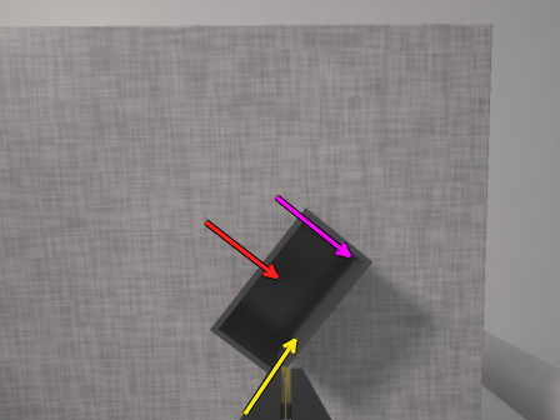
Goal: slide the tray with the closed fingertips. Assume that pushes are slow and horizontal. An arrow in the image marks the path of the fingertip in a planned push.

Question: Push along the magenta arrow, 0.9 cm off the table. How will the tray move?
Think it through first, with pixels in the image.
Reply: The push goes from (277, 198) to (348, 255).
In the image, it goes mostly right.
The center of mass is at (290, 287).
The push's line passes above the center of mass.
Pushing right, above the center of mass, turns it clockwise.
Answer: It slides, and turns clockwise by about 45° (seen from above).
